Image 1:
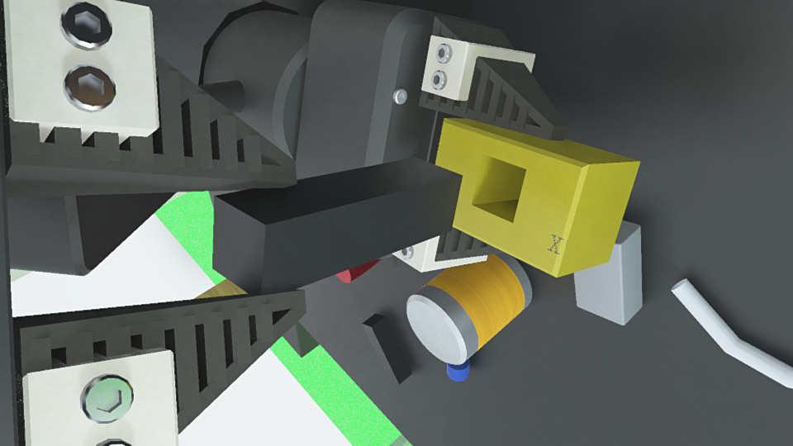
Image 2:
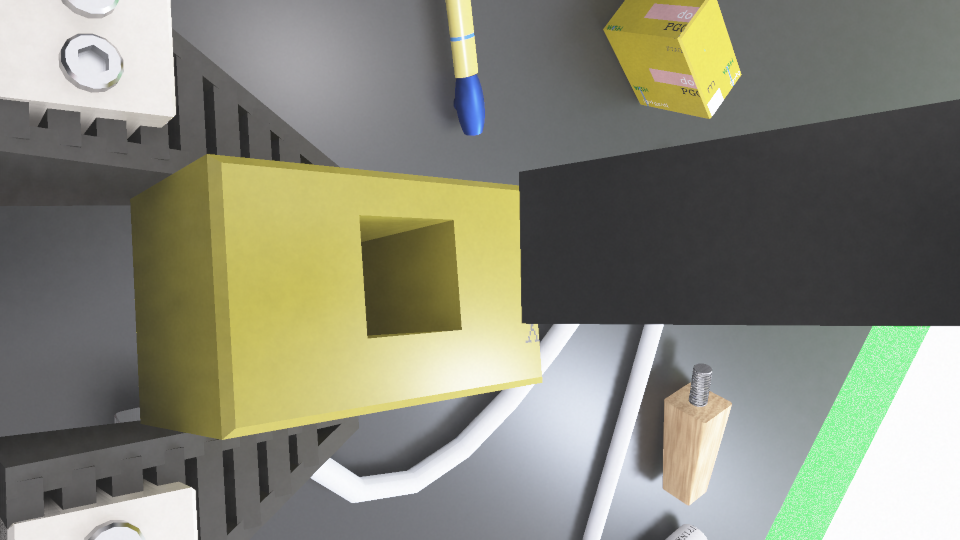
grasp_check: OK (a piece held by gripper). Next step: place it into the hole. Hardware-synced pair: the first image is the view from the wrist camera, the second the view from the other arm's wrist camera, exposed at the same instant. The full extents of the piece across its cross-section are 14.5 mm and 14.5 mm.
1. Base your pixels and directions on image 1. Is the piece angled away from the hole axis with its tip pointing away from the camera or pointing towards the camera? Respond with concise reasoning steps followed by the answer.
Tip at (433, 193)
50 mm back along its center line: (268, 239)
If it were straight, that would be at (248, 211)
The difference has a component of 14.5 px towards the camera
At about 2.68 px/mm, that's 14.5 / 2.68 = 5.4 mm
Its rear end leans asin(5.4 / 50) = 6° that way, so its tip points away from the camera
=> away
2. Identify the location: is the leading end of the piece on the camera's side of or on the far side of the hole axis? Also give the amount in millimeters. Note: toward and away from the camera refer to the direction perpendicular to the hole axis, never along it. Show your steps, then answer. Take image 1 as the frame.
Image 1: tip at (433, 193), hole at (497, 187)
Image 2: tip at (561, 251), hole at (413, 275)
Let g be the gap along the axis, d the offset away from image 1's camera, and s the offset downward in image 1
s ≈ 0.0 mm
In image 1 it looks 15.6 mm out along the axis: 0.61 g + 0.79 d = 15.6
In image 2 it looks 15.4 mm out along the axis: 0.6 g - 0.77 d + 0.22 s = 15.4
Solving: g = 25.6 mm, d = 0.0 mm
=> 0.0 mm
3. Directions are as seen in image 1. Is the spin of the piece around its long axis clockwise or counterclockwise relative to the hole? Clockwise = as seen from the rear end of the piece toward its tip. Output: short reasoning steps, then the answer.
Across its tip, its midline runs from (428, 220) to (438, 166)
Matched to the hole, that would run from (429, 221) to (437, 165)
So it's rolled about 2° clockwise
=> clockwise
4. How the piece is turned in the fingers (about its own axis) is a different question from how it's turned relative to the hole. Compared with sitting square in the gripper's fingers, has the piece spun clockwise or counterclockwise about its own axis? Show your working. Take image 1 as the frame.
Across its tip, its midline runs from (428, 220) to (438, 166)
Square in the fingers, that would run from (439, 222) to (427, 165)
So it's rolled about 27° clockwise
=> clockwise
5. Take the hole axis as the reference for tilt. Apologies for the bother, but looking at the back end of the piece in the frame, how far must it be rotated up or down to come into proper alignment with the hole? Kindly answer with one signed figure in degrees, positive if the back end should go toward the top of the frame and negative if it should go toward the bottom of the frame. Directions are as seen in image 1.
+6°
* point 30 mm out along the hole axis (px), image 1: (420, 195)
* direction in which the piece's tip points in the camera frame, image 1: [0.64, -0.21, 0.74]
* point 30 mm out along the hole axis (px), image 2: (595, 246)
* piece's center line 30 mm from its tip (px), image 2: (896, 227)
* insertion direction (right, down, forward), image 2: [-0.67, 0.10, 0.73]
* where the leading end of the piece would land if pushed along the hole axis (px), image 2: (413, 275)
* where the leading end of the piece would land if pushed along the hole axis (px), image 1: (497, 187)
